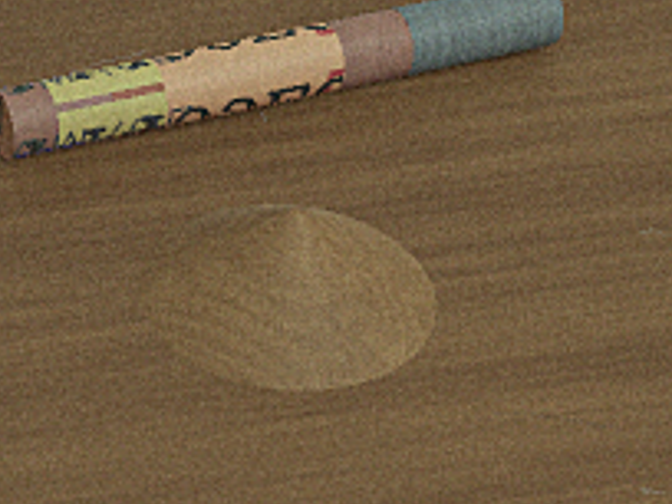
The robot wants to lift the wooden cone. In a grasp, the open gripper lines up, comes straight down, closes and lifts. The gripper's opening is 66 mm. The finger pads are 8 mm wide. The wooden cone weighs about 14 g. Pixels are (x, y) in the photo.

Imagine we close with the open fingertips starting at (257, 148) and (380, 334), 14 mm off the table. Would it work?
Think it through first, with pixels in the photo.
Way in: clear.
The fingers overlap it by 8 mm from their tips.
They meet a corner or a slope.
That's too steep for friction to hold.
Answer: No
